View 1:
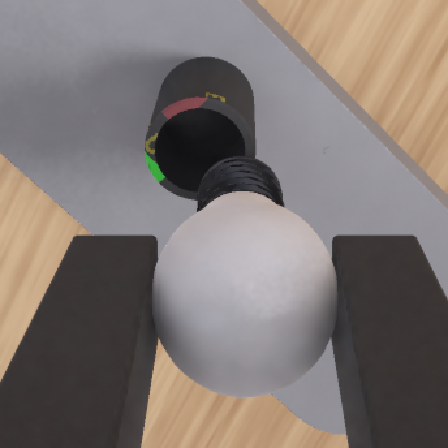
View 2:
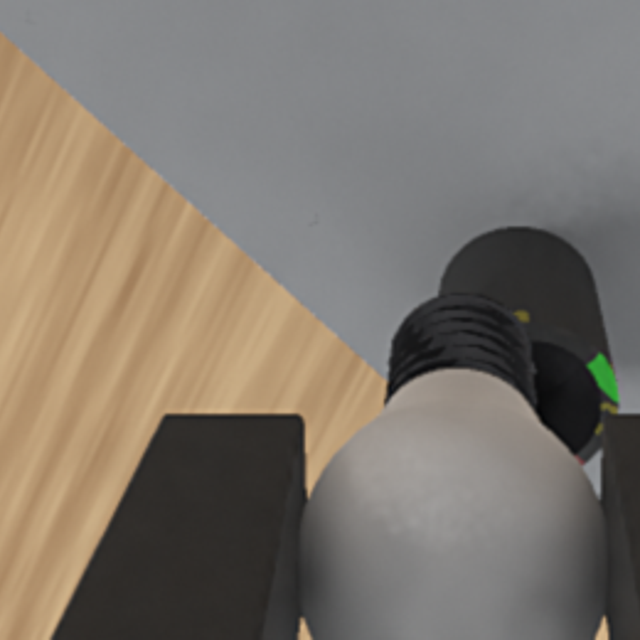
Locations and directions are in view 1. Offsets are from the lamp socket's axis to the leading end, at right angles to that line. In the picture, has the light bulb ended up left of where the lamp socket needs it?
No
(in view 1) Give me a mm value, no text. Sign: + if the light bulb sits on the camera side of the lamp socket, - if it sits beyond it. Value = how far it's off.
-5.5
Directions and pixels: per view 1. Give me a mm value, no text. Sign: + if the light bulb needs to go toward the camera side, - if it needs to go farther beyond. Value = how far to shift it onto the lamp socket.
5.5
